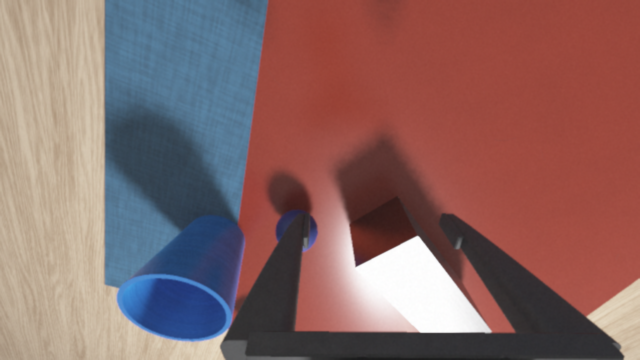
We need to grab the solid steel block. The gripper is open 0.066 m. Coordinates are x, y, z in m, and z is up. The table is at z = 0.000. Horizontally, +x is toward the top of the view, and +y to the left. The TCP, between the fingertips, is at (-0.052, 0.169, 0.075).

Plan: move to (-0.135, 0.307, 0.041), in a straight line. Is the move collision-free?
No

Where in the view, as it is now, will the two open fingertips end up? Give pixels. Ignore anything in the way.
(142, 272) and (223, 272)
